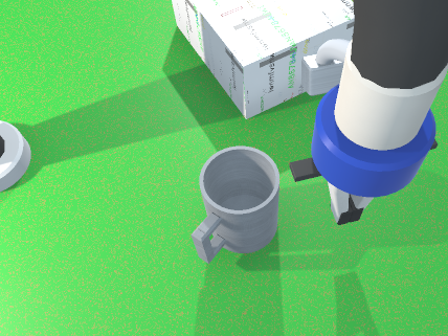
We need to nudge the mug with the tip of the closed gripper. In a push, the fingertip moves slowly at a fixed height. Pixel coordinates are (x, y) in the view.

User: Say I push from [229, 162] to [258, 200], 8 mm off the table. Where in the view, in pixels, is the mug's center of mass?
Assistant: [238, 210]

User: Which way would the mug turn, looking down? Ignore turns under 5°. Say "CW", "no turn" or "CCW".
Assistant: CW
